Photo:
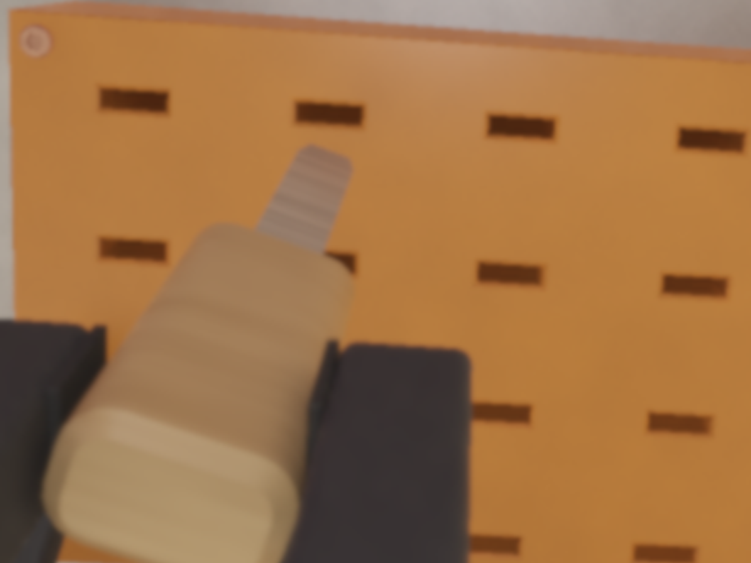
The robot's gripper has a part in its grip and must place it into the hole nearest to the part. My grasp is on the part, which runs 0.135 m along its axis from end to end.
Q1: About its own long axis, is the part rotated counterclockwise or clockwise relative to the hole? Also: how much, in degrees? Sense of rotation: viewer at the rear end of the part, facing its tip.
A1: Clockwise, 17°

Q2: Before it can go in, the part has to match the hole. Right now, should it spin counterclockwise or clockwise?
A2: counterclockwise

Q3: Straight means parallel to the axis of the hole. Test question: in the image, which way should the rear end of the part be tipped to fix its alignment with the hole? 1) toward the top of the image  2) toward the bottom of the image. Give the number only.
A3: 1

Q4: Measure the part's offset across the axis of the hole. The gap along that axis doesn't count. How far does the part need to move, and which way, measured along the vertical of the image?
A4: 5.4 mm toward the top

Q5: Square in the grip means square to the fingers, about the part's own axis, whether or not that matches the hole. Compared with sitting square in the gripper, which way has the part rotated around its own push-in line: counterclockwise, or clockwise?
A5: It has rotated clockwise, by 17 degrees.

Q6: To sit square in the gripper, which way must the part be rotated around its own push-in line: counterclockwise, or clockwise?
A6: It must be rotated counterclockwise, by 17 degrees.

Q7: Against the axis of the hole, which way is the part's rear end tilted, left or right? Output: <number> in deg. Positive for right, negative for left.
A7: -1

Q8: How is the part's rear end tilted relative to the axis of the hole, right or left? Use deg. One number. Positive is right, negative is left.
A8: -1

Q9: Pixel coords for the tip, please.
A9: (329, 152)

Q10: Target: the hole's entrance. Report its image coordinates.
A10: (328, 114)

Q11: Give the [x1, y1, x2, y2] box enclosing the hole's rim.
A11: [293, 101, 363, 127]

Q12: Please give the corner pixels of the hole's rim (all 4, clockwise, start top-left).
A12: (294, 101), (363, 106), (362, 127), (293, 122)

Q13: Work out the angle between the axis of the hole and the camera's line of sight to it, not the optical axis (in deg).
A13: 9°

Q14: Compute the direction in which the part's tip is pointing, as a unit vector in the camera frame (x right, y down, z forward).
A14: [-0.01, -0.34, 0.94]

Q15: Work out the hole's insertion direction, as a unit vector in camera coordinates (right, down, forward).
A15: [-0.03, -0.26, 0.97]

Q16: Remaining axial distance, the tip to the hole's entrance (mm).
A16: Hard to tell when looking along the axis: probably 0 to 26 mm. A look from the side would help.

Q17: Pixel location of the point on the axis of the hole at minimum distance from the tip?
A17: (321, 122)

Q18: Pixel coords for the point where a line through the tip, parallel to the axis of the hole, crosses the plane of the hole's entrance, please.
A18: (336, 142)
